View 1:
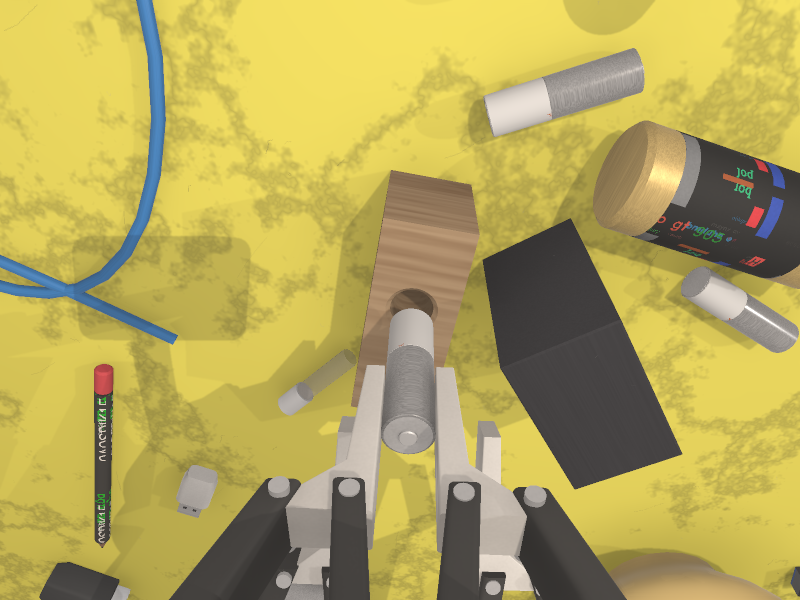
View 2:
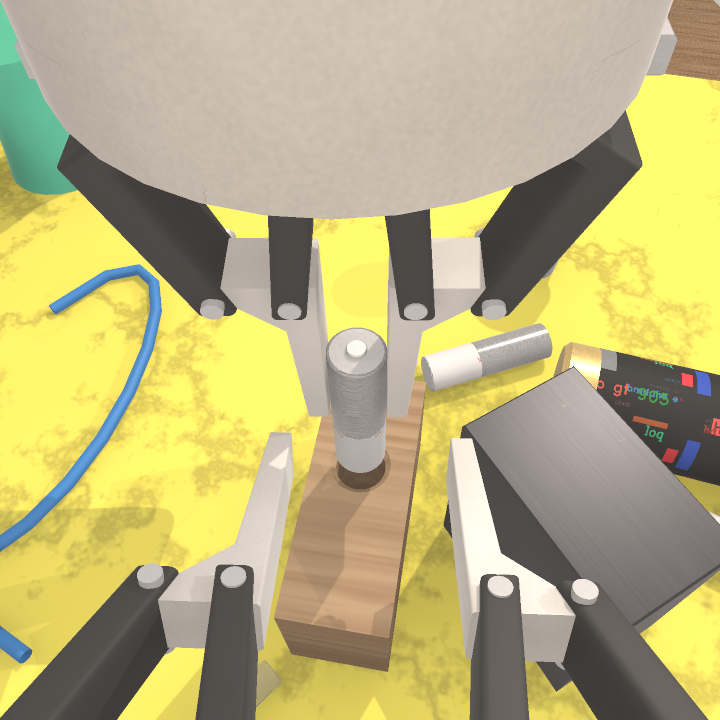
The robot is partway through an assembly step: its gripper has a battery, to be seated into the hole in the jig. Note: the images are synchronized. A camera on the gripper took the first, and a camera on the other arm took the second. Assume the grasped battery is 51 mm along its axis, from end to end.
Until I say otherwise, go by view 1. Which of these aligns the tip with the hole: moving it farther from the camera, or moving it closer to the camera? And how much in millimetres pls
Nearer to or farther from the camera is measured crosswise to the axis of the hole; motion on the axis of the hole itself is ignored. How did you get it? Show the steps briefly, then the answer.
View 1: tip at (411, 326), hole at (411, 310)
View 2: tip at (360, 450), hole at (360, 464)
Let g be the gap along the axis, d the offset away from view 1's camera, and s the offset to the right in view 1
s ≈ 0.2 mm
In view 1 it looks 5.0 mm out along the axis: 0.54 g + 0.84 d = 5.0
In view 2 it looks 3.8 mm out along the axis: 0.44 g - 0.89 d - 0.07 s = 3.8
Solving: g = 9.0 mm, d = 0.2 mm
Final answer: Closer, 0.2 mm
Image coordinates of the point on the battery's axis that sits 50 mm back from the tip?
(408, 435)
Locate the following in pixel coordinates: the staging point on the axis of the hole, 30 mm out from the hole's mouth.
(409, 365)
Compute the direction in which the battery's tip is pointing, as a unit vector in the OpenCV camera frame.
[0.03, -0.53, 0.85]
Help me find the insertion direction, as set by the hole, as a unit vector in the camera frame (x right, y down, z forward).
[0.04, -0.53, 0.85]
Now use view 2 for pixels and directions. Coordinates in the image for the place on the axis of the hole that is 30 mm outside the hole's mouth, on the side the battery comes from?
(357, 413)
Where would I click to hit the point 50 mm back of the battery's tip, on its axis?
(356, 351)
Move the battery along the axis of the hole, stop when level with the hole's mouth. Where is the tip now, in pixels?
(361, 464)
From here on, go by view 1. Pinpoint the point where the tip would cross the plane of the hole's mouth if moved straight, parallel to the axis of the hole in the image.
(412, 311)
